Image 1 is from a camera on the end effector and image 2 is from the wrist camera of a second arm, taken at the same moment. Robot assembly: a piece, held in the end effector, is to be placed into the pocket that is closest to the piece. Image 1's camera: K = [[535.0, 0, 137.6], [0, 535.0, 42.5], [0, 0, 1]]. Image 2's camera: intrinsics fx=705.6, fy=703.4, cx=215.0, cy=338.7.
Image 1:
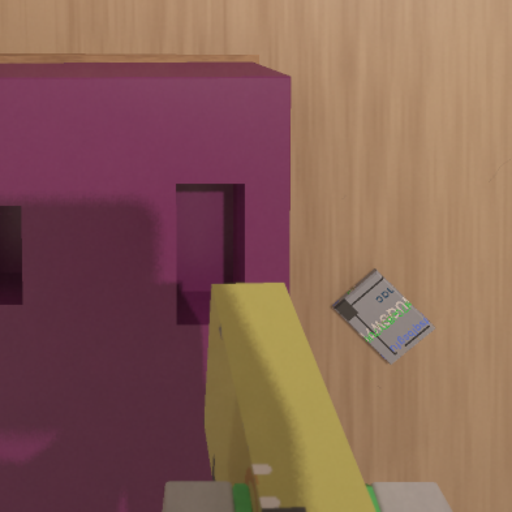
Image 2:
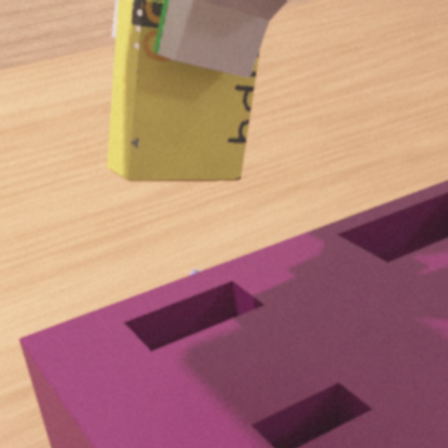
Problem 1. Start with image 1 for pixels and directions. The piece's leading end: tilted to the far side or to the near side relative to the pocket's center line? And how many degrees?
near side, 15°

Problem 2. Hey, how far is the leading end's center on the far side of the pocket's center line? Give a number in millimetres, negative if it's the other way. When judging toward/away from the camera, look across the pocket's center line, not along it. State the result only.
-1.0
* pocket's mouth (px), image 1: (210, 254)
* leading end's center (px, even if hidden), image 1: (241, 353)
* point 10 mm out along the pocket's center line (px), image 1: (216, 274)
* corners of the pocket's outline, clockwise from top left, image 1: (176, 183), (244, 183), (244, 324), (176, 325)
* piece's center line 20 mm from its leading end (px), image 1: (273, 479)
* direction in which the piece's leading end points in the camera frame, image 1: [-0.03, -0.31, 0.95]
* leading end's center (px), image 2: (175, 175)
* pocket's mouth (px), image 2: (194, 313)
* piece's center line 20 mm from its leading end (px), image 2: (184, 89)
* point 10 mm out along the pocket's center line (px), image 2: (191, 282)
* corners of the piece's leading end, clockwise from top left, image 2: (110, 170), (215, 170), (237, 181), (129, 181)
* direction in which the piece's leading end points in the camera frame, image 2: [-0.13, 0.89, 0.43]
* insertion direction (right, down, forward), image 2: [0.08, 0.81, 0.58]
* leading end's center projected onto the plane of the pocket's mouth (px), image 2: (191, 315)
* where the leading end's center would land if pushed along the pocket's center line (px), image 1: (210, 250)
